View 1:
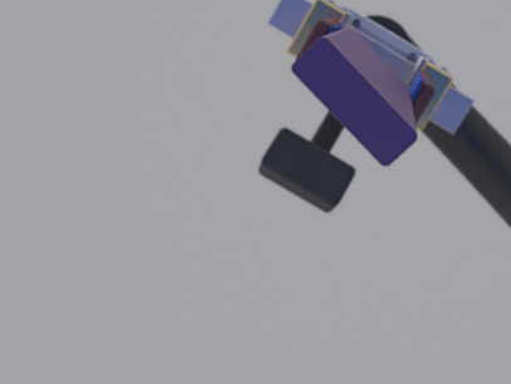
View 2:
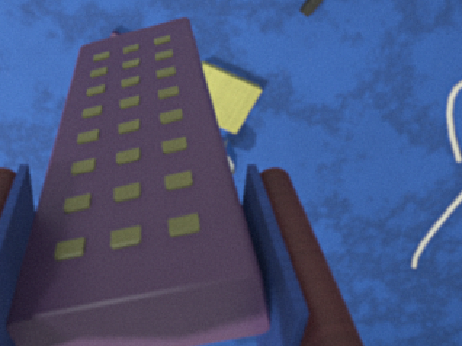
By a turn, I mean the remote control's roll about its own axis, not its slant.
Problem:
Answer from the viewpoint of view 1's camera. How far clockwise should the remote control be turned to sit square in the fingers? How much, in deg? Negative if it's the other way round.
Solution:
-16
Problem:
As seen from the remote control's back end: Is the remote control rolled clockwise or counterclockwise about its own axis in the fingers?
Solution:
Counterclockwise
